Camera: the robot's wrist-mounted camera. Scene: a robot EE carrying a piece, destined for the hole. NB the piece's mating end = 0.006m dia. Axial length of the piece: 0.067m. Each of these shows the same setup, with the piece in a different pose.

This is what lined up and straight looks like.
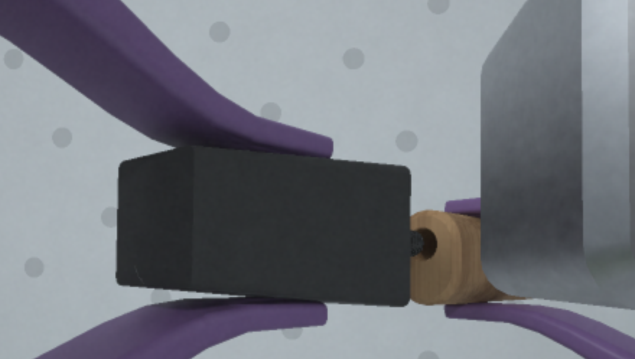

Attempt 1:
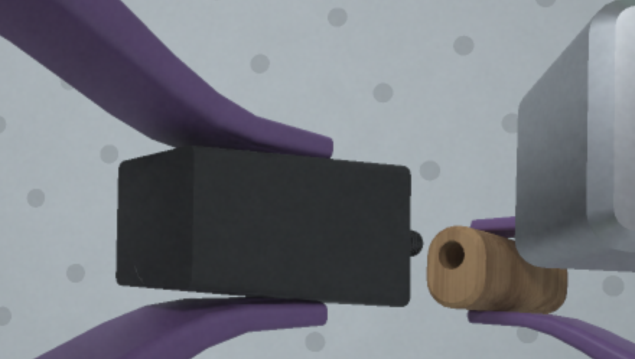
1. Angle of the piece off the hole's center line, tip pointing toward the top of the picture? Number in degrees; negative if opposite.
+4
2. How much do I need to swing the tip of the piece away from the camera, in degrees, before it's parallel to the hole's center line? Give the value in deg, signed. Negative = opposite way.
-2
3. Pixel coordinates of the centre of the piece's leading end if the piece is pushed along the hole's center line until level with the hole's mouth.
(468, 255)
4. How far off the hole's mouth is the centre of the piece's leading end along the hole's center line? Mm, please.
26 mm

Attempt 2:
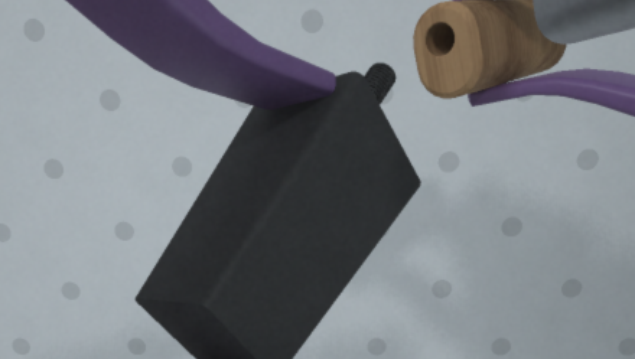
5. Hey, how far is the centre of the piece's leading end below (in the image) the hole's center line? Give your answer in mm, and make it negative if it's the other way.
+5
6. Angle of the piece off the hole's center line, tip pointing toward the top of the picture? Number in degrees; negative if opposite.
+29
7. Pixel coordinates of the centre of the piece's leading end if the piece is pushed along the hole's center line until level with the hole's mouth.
(442, 62)
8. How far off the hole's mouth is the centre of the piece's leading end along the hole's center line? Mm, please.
26 mm

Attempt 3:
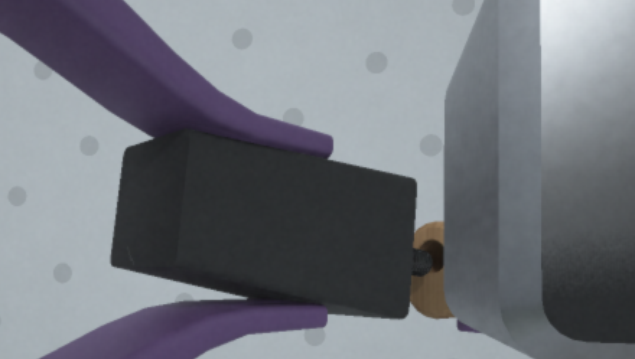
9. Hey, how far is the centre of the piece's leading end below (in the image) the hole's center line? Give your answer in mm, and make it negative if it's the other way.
+2
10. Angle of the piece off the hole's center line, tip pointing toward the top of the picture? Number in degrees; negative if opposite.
-6
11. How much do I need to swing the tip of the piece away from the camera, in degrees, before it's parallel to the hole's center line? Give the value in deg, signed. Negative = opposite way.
0
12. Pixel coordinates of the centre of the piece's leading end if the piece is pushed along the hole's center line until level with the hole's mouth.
(430, 263)
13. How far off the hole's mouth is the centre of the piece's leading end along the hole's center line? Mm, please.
3 mm

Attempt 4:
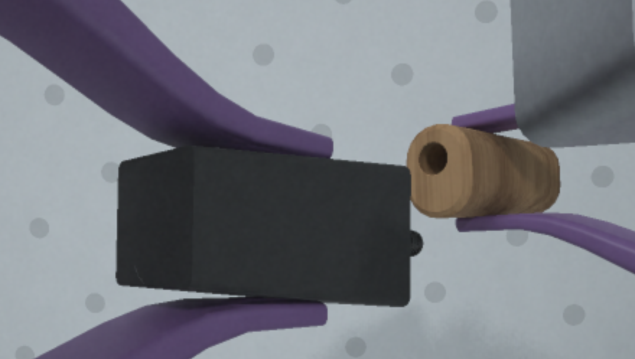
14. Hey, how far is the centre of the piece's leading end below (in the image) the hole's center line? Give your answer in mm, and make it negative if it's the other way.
+19
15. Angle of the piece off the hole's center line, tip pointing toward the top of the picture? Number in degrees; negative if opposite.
-6
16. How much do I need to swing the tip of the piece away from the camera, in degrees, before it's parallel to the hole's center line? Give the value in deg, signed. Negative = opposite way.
+1
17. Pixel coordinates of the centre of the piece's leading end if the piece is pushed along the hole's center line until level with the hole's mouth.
(432, 241)
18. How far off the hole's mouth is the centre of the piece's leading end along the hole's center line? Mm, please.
9 mm

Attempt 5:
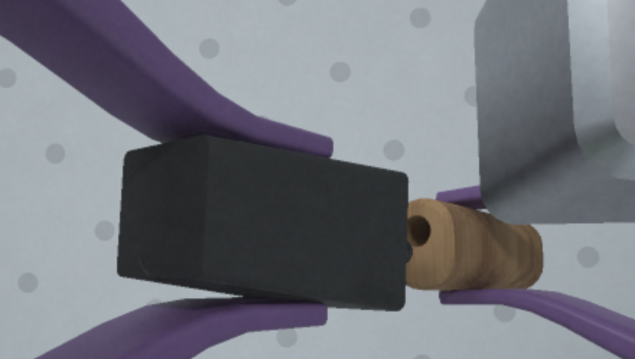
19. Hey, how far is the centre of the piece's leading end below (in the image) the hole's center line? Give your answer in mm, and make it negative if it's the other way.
+5
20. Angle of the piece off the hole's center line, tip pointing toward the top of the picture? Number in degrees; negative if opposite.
-2
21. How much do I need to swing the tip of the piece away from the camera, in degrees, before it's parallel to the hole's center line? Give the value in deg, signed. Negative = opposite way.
-2
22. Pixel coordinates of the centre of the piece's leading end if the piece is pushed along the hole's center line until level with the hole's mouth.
(419, 253)
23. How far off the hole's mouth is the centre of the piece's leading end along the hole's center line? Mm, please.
8 mm

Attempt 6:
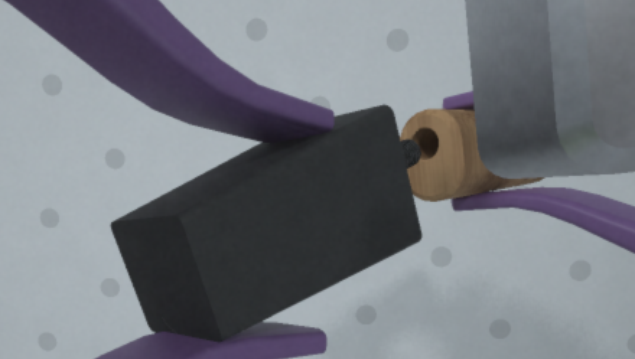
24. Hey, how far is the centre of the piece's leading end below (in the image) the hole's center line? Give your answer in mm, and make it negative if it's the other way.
+2
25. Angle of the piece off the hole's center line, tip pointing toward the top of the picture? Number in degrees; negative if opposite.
+13
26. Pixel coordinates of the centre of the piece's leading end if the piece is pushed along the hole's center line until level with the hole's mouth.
(438, 150)
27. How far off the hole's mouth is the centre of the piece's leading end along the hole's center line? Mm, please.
12 mm

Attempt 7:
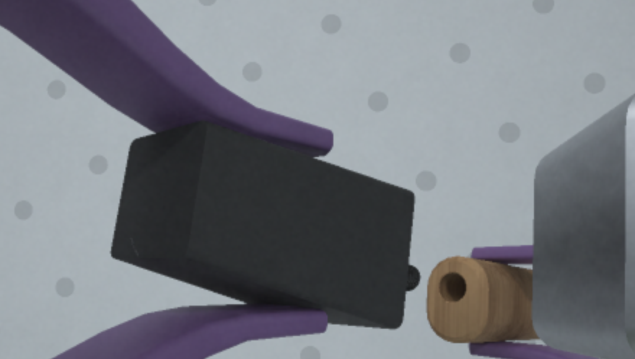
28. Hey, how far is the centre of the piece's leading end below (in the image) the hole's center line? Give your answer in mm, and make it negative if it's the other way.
-1
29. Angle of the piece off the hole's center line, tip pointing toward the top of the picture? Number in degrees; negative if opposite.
-7
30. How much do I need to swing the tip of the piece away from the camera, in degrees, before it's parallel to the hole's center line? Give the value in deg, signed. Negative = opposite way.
0
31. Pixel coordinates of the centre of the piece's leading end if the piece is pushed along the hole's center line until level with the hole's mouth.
(456, 283)
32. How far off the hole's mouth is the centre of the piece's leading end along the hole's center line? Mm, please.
22 mm
